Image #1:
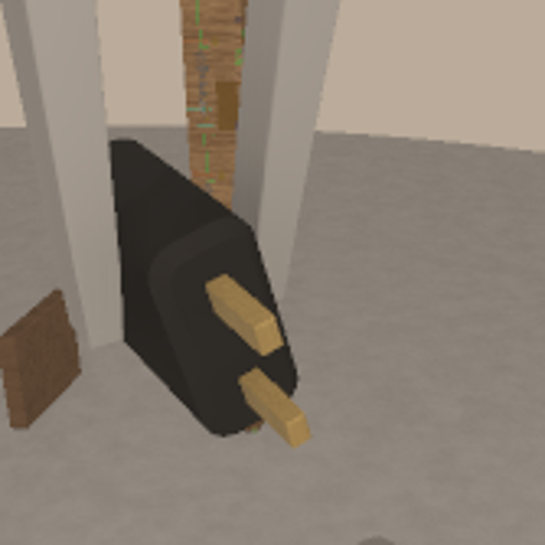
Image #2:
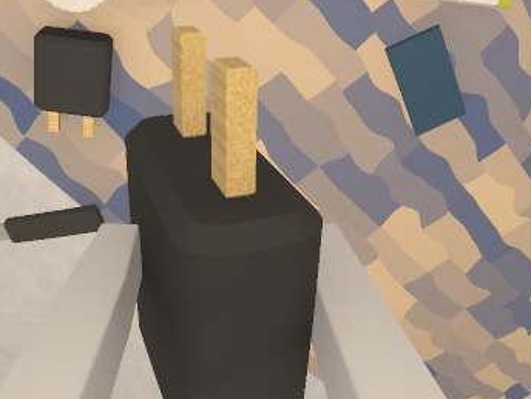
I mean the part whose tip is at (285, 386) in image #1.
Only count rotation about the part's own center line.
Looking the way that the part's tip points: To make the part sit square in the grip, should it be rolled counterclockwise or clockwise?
counterclockwise
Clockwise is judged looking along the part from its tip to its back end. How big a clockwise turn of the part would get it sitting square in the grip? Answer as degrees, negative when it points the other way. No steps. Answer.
18
